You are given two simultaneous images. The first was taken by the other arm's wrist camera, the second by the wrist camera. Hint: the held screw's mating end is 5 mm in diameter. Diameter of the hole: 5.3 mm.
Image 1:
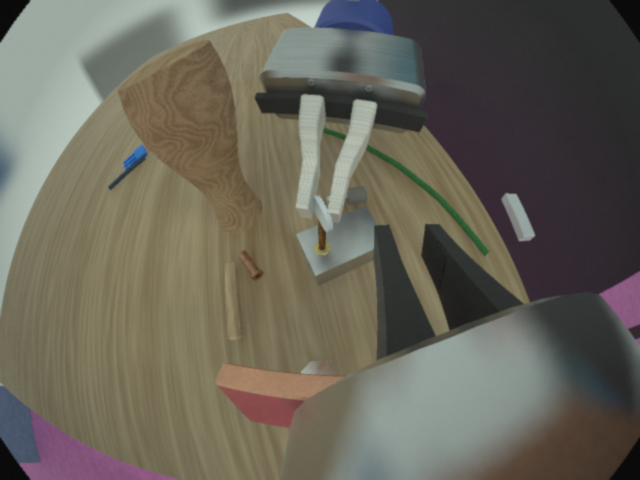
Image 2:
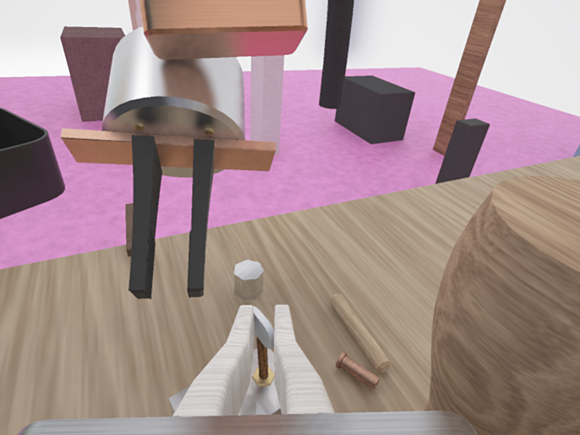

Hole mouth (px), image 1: [322, 247]
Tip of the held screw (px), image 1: [322, 243]
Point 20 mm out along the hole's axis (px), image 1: [320, 232]
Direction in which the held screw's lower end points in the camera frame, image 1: [0.01, 0.47, 0.88]
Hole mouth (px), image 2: [263, 374]
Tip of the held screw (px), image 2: [263, 373]
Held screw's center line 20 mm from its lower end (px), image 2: [262, 349]
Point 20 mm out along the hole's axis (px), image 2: [264, 351]
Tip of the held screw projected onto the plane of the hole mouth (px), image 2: [263, 376]
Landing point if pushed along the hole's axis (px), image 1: [322, 245]

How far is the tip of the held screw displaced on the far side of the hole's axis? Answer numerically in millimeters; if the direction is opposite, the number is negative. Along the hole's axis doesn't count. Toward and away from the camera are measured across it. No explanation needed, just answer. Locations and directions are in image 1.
1.0

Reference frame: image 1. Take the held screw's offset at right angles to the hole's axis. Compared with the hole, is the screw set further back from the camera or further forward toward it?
Further back

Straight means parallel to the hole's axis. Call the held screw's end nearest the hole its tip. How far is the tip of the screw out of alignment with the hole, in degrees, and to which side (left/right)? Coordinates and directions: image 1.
3 degrees, left

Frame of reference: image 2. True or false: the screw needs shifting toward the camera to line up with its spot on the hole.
False

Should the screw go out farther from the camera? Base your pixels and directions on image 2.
Yes
